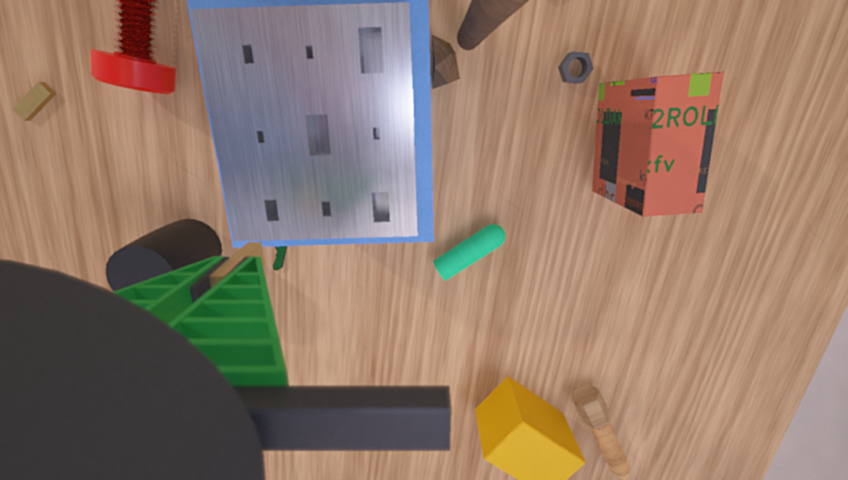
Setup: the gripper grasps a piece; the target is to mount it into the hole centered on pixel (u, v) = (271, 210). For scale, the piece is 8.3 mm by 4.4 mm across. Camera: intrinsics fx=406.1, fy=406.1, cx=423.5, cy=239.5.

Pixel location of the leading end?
[256, 253]
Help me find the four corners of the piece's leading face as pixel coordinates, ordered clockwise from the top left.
[247, 241], [261, 241], [265, 265], [251, 265]
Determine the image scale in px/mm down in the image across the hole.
2.5
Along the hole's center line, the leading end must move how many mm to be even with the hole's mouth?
30 mm
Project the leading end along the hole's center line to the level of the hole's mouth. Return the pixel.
[285, 227]
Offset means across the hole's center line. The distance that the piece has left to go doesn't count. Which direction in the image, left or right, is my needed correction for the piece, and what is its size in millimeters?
Left, 5 mm
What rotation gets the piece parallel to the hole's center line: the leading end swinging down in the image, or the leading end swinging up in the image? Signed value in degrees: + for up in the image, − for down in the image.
-2
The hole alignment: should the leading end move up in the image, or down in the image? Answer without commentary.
up
